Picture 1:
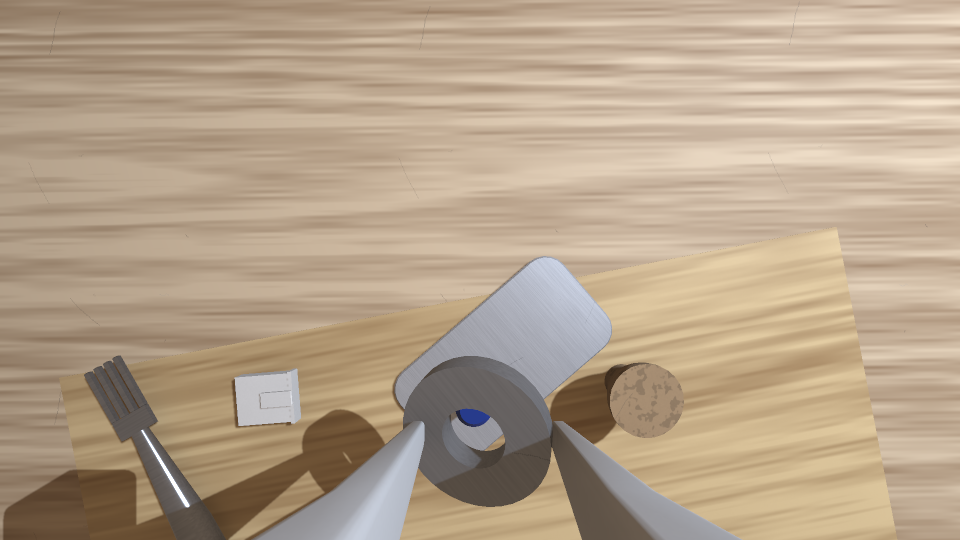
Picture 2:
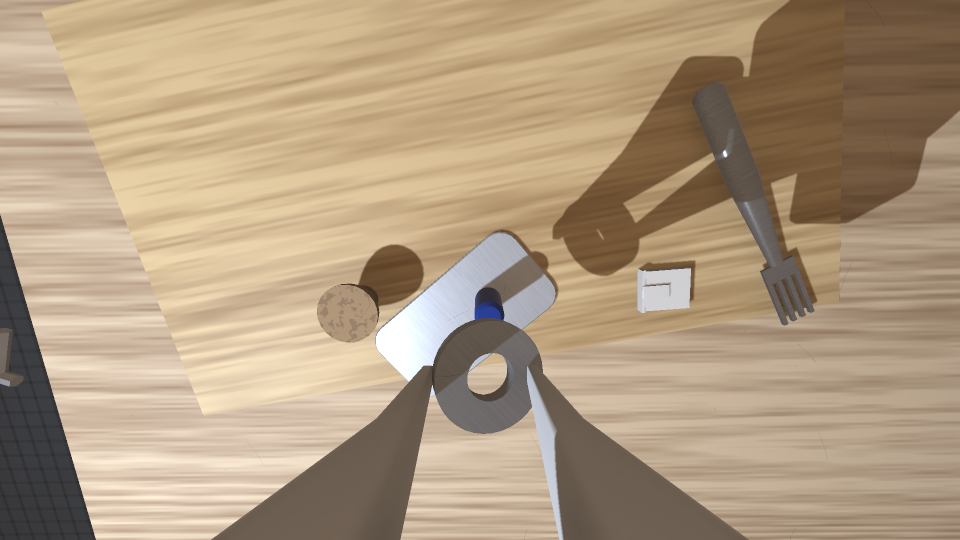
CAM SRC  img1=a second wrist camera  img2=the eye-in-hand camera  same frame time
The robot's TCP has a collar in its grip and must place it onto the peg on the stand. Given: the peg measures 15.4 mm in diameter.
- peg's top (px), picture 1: [473, 410]
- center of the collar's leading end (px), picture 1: [479, 423]
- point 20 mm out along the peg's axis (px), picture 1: [472, 433]
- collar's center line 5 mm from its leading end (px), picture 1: [475, 433]
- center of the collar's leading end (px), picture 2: [485, 371]
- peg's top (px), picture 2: [489, 317]
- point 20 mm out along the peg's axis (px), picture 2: [490, 332]
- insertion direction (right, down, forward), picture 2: [0.00, -0.21, 0.98]
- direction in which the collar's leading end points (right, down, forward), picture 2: [-0.26, -0.02, 0.97]
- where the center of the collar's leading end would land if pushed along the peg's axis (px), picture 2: [484, 336]
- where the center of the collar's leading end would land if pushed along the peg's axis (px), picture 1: [479, 384]

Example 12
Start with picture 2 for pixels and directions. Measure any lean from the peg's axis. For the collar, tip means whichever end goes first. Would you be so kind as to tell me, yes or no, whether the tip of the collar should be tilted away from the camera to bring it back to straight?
No

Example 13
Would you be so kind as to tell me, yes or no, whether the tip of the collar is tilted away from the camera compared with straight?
Yes

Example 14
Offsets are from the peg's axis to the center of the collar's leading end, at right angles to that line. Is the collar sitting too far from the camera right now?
Yes

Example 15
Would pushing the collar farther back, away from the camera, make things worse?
Yes

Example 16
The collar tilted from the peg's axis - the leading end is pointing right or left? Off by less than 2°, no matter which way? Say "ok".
left

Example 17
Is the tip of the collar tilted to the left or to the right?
The tip is tilted to the left.

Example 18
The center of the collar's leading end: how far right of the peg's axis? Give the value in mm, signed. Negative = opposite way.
-3.1

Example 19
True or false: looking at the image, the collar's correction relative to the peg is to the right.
True

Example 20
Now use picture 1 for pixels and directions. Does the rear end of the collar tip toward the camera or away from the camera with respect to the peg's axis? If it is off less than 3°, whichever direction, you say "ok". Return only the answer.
away

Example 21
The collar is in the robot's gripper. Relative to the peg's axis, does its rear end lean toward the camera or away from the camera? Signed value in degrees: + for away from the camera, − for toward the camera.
+11

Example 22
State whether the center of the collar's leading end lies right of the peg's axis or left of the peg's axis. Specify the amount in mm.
right, 2.3 mm

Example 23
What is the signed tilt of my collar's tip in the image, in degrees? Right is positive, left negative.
15°

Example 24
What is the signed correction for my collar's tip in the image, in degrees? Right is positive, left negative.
-15°

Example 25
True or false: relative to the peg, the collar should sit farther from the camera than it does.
True

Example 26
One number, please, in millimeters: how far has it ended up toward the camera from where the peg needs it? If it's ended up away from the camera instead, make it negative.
+10.7 mm
